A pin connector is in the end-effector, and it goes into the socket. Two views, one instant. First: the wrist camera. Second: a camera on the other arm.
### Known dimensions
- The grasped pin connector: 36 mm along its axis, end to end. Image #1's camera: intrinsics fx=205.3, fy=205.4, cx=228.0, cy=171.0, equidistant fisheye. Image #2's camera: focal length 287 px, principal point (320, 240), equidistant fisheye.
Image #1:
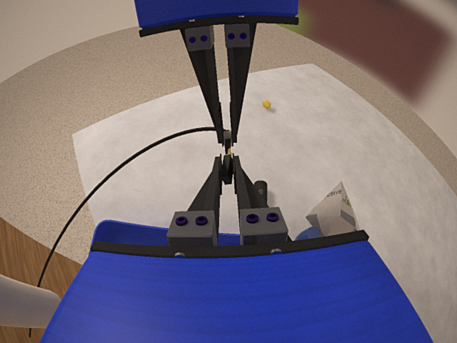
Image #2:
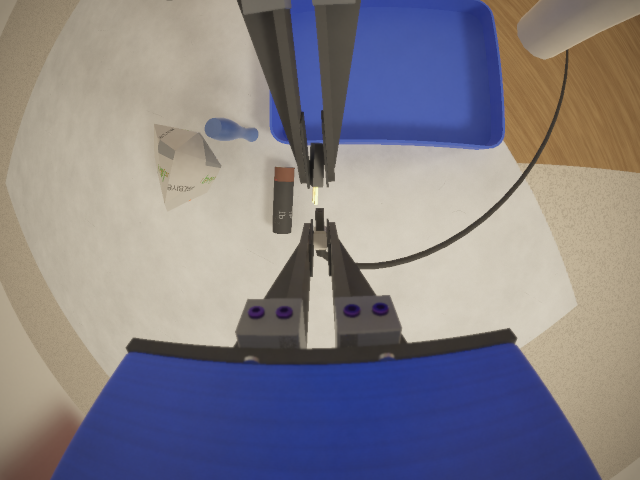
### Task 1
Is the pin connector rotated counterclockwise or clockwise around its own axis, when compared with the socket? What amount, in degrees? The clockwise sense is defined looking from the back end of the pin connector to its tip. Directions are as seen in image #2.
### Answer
Hard to tell from this view: probably between 8° counterclockwise and 50° counterclockwise. A closer look or another angle would help.

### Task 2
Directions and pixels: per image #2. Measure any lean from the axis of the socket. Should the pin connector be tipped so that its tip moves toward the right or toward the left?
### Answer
Its tip should move toward the right.

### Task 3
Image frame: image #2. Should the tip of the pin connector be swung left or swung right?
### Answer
It should be swung right.

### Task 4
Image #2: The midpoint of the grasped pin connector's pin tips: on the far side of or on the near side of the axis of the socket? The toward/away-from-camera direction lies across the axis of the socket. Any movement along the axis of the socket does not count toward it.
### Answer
Near side

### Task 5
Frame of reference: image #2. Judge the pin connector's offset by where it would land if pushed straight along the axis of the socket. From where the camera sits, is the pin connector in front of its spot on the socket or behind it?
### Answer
in front

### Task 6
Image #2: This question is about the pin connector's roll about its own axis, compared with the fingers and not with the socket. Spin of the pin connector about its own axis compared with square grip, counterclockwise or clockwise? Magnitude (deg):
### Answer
Unclear from this view: somewhere between 14° clockwise and 28° counterclockwise. A closer look or another angle would help.

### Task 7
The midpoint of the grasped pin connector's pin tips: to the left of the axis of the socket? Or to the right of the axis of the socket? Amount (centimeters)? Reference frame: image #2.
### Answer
0.28 cm left

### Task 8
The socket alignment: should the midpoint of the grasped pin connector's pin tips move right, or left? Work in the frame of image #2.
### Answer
Right

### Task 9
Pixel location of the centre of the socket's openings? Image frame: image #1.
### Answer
(227, 150)

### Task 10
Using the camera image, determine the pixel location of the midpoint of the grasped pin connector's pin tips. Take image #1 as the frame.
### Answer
(230, 151)

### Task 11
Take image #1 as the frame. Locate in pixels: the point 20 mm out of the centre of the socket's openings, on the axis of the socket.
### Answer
(227, 165)

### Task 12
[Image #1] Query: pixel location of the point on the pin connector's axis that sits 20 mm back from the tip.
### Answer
(228, 166)

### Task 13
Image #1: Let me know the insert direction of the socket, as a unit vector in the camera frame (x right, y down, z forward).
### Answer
[0.01, -0.74, 0.68]

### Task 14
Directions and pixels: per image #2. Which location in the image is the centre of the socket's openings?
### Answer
(319, 210)

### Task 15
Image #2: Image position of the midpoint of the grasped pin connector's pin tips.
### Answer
(314, 203)

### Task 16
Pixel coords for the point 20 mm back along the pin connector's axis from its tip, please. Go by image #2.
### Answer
(316, 169)

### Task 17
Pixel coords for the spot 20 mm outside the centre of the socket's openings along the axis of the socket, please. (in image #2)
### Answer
(318, 177)

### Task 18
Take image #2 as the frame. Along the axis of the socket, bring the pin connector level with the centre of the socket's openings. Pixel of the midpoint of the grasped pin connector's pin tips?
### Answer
(314, 212)

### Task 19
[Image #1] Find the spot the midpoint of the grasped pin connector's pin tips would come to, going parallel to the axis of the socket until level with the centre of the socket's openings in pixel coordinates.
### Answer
(230, 147)

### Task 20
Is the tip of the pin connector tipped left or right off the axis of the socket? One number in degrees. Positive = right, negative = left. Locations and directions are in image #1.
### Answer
5

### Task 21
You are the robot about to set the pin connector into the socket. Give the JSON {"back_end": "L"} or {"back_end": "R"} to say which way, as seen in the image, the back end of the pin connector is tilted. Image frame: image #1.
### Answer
{"back_end": "L"}
